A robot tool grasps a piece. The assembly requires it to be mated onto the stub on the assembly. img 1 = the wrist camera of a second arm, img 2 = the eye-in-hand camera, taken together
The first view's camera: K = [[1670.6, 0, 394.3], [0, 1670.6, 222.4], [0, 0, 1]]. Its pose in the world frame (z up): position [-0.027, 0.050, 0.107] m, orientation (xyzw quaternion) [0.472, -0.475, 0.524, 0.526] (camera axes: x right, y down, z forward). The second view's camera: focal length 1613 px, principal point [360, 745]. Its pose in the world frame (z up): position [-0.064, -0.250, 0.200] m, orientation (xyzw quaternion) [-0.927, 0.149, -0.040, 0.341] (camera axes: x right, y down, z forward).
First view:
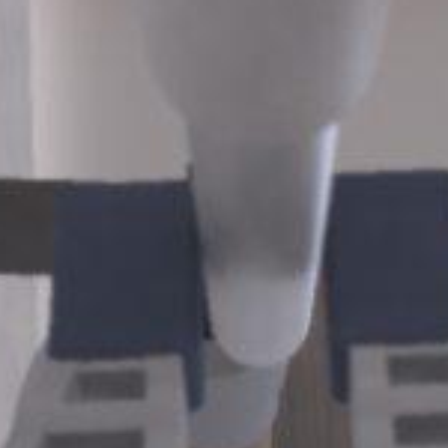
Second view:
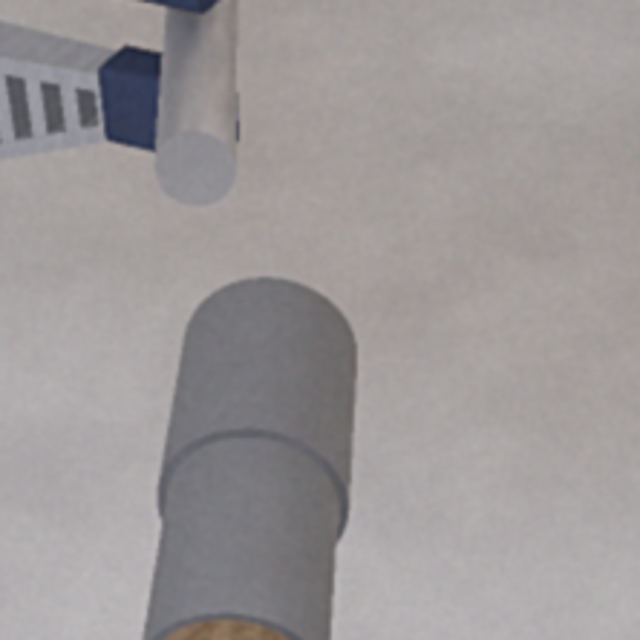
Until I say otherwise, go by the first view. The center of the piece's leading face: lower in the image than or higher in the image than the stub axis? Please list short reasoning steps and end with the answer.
Leading end at [209, 299], stub at [260, 318]
Gap along the axis ≈ 25.6 mm
Pushed straight on, it lands at [202, 239]
Its miss has a component of 78.2 px toward the top of the picture
Scale that way ≈ 11.1 px/mm
Offset = 78.2 / 11.1 = 7.0 mm
So: higher
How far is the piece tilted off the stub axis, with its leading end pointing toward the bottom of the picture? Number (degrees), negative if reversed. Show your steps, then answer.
Leading end at [209, 299]
50 mm back along its center line: [220, 408]
If it were straight, that would be at [220, 378]
The difference has a component of 30.2 px toward the bottom of the picture
At about 7.55 px/mm, that's 30.2 / 7.55 = 4.0 mm
Its rear end leans asin(4.0 / 50) = 5° that way, so its leading end points toward the top of the picture
So: -5
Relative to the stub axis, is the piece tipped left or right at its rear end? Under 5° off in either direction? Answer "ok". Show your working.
Leading end at [209, 299]
50 mm back along its center line: [220, 408]
If it were straight, that would be at [220, 378]
The difference has a component of 1.5 px right
At about 7.63 px/mm, that's 1.5 / 7.63 = 0.2 mm
Its rear end leans asin(0.2 / 50) = 0° that way
So: ok
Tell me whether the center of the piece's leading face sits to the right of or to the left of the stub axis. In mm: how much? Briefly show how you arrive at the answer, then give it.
Leading end at [209, 299], stub at [260, 318]
Gap along the axis ≈ 25.6 mm
Pushed straight on, it lands at [202, 239]
Its miss has a component of 60.2 px left
Scale that way ≈ 11.43 px/mm
Offset = 60.2 / 11.43 = 5.3 mm
So: left, 5.3 mm
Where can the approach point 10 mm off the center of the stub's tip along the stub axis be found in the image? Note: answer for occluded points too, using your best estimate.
[260, 339]
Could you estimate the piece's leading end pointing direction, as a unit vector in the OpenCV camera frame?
[0.08, -0.33, -0.94]
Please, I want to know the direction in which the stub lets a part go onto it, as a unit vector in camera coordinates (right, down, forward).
[0.08, -0.25, -0.96]
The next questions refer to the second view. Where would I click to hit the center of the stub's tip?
[195, 169]
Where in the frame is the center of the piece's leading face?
[270, 351]
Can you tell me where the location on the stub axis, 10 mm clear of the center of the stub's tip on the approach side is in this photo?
[193, 220]
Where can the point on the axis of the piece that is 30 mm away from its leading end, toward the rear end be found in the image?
[246, 563]
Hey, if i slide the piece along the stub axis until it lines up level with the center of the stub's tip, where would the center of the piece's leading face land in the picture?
[268, 210]
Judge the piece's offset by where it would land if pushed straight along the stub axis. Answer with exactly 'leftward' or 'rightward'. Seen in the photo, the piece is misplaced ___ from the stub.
rightward
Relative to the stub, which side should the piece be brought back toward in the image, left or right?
Left
